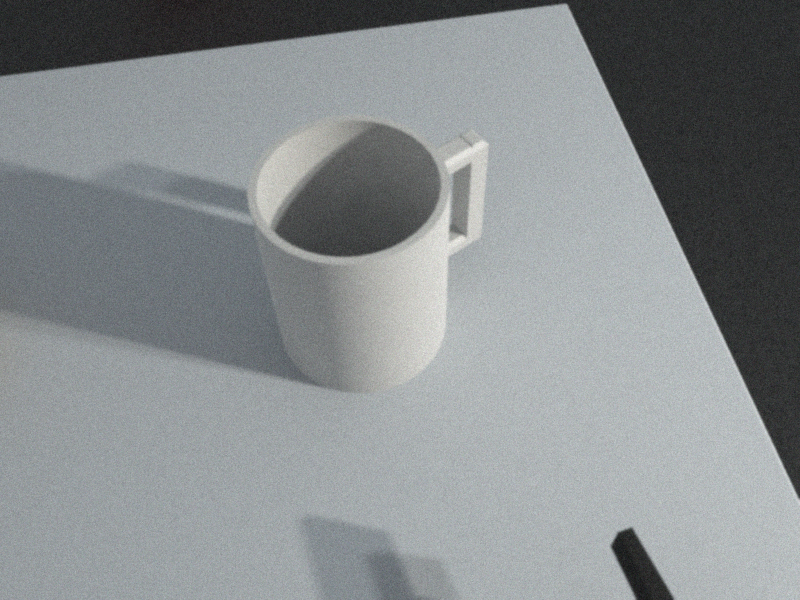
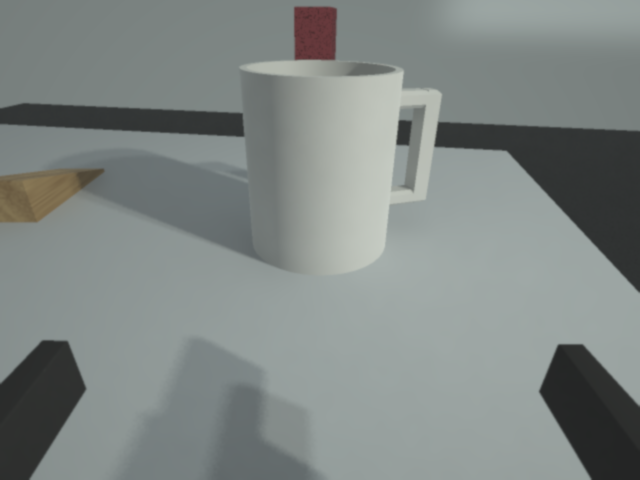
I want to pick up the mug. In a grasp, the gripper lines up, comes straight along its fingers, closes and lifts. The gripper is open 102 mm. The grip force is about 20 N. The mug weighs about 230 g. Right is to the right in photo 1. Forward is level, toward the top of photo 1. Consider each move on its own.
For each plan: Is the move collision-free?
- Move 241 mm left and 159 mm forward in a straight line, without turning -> Yes.
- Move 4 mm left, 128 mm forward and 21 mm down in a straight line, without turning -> No.
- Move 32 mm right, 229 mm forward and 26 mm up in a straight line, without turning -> No.
